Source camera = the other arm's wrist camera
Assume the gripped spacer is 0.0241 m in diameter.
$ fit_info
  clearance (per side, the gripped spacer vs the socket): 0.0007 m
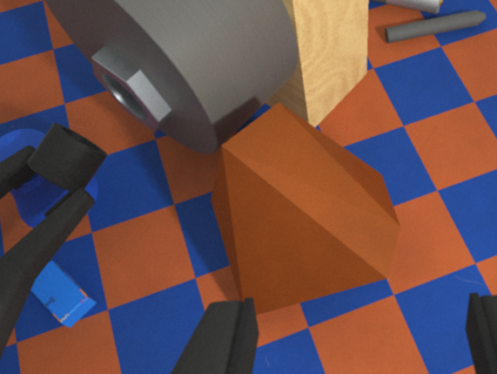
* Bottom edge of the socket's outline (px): [146, 119]
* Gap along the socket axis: 0.0258 m

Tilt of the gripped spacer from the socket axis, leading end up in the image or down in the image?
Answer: Up

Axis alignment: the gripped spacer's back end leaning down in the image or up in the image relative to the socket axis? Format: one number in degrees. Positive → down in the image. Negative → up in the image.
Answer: 14

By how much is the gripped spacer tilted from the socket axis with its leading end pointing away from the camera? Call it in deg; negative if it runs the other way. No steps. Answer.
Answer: -14
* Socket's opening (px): [124, 97]
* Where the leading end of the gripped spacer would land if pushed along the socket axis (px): [126, 99]
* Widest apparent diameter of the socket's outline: 63 px
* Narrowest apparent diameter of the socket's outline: 13 px

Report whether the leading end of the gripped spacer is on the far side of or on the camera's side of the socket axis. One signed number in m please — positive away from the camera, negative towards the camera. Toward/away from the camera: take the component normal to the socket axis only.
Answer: 0.0006
